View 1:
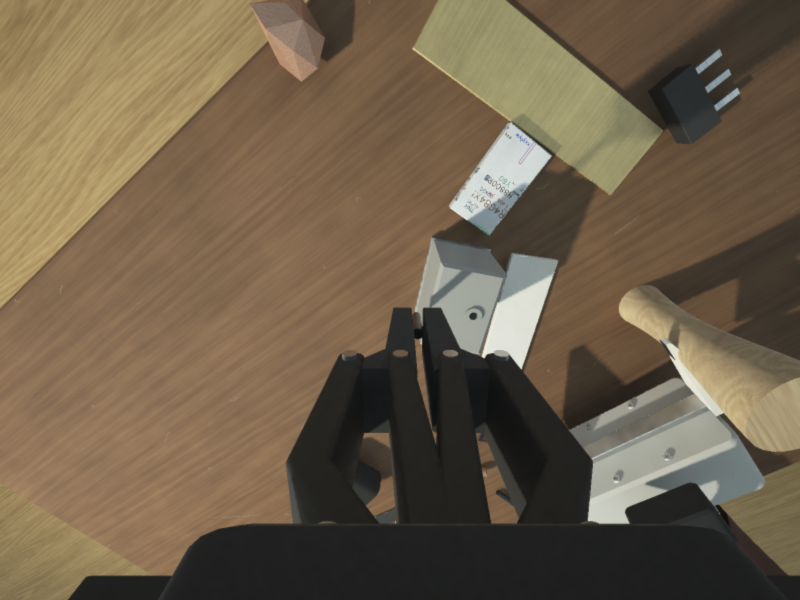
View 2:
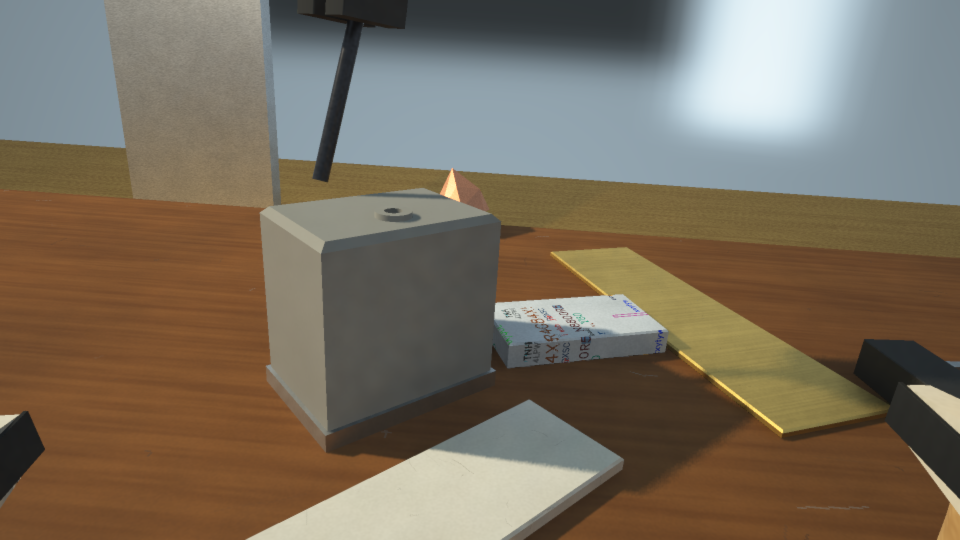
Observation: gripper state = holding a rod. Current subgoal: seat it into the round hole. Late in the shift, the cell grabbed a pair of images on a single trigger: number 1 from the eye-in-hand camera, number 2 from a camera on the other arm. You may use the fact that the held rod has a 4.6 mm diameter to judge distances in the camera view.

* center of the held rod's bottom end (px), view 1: [416, 315]
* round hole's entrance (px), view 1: [473, 316]
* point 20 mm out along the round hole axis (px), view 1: [480, 333]
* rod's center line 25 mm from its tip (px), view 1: [416, 322]
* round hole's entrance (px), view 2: [393, 210]
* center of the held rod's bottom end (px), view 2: [320, 180]
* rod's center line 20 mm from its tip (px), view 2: [335, 112]
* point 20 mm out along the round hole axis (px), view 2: [394, 132]
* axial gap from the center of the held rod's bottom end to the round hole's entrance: 1.7 mm
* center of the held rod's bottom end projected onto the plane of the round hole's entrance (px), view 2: [320, 186]
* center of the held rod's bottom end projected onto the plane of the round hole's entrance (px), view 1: [416, 314]
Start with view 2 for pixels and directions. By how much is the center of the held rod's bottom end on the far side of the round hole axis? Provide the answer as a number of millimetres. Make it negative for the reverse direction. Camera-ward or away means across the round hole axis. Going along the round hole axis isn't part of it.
25.9
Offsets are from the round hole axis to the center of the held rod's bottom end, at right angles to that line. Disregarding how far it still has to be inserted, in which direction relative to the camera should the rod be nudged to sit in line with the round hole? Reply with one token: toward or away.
toward
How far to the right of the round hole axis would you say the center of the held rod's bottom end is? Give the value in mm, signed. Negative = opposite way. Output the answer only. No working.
-19.4
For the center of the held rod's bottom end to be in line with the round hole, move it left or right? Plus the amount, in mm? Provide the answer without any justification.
19.4 mm right
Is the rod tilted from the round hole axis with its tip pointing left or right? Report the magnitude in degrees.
13.5° left
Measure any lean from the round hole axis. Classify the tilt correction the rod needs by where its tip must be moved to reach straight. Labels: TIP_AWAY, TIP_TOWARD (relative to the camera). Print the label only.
TIP_AWAY
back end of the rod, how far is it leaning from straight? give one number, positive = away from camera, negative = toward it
+13.6°
